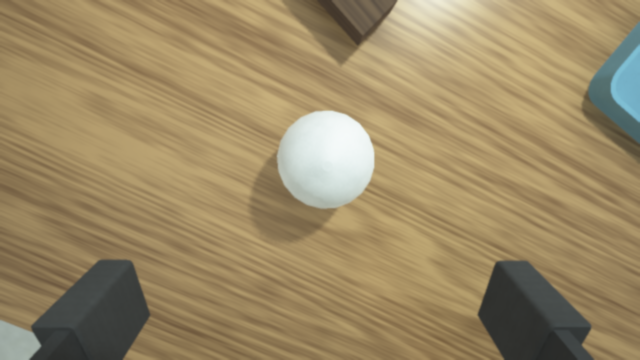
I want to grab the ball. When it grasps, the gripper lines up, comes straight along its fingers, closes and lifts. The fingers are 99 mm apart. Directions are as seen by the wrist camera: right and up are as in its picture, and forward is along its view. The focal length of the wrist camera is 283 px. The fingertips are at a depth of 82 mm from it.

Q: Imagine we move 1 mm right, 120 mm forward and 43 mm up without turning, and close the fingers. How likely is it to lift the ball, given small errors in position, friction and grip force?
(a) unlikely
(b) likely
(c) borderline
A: c
